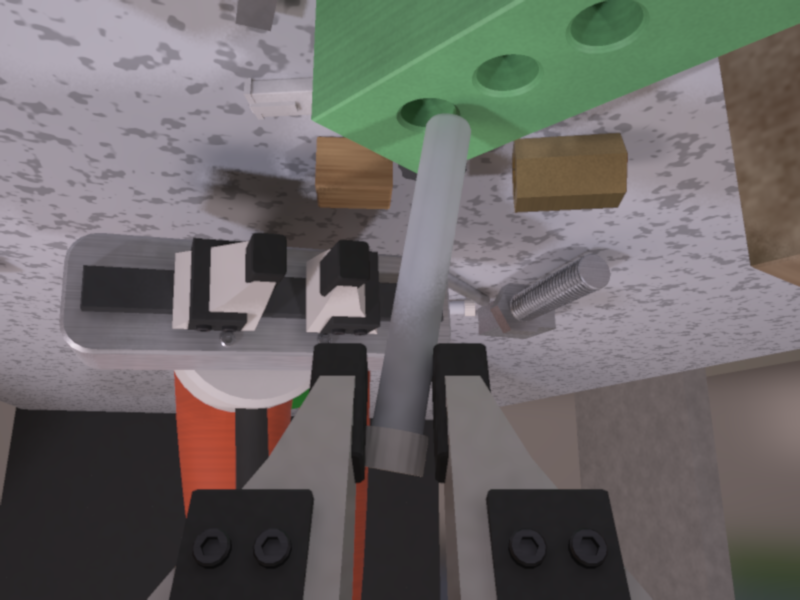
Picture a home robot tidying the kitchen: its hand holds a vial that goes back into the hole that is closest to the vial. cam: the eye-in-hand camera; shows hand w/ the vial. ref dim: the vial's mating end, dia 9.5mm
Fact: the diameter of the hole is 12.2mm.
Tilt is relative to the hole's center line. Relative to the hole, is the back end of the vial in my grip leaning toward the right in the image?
No

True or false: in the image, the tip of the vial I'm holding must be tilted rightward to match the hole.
False

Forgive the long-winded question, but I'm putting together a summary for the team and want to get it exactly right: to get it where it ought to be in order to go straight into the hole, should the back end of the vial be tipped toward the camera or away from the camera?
Away

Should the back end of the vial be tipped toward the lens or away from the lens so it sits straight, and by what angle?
Away from the lens, 2°

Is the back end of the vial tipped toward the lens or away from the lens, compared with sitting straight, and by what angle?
Toward the lens, 2°

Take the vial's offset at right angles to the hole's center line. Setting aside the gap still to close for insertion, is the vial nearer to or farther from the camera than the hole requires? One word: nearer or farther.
nearer

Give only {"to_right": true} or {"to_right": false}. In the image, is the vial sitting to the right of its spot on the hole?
{"to_right": true}

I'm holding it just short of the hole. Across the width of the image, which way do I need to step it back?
To the left.

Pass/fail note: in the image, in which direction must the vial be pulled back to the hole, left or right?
Left
